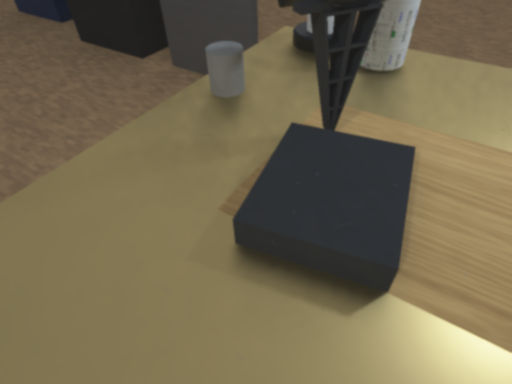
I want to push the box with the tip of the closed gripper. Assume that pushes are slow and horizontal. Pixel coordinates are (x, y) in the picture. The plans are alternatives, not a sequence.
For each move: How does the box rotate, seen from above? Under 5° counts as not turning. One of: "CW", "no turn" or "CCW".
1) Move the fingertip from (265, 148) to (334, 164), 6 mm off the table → CW
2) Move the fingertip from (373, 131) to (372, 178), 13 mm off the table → CW
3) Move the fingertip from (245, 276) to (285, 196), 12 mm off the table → CW
